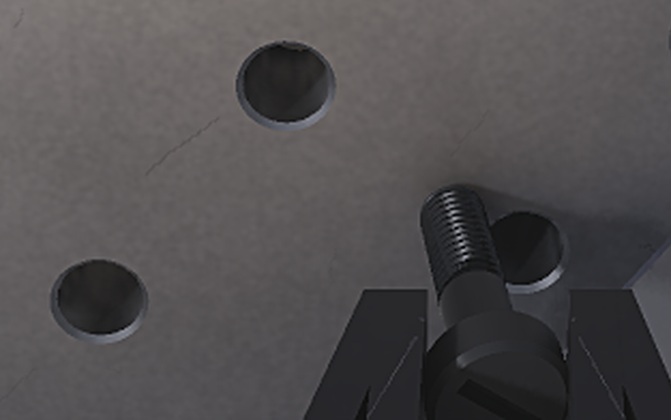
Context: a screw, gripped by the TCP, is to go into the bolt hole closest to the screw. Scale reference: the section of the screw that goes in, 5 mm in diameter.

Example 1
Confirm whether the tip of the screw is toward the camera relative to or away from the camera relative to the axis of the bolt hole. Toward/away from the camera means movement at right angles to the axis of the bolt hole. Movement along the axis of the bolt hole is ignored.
Toward

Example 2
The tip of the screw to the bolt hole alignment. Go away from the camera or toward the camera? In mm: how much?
Away, 4.2 mm

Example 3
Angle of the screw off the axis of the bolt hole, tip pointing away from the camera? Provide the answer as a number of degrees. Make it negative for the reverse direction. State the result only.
-4

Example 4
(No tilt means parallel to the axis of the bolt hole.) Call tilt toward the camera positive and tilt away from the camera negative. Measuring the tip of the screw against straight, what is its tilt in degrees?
+4°

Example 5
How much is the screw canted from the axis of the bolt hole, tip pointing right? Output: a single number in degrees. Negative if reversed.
-8

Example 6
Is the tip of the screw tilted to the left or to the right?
The tip is tilted to the left.
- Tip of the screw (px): (451, 212)
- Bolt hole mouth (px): (522, 252)
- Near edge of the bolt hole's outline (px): (520, 215)
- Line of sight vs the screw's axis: 35 deg

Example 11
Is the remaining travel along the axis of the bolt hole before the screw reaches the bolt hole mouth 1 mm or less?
Yes
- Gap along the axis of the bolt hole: 0.5 mm
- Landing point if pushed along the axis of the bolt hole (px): (451, 208)
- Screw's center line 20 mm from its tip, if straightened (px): (453, 373)
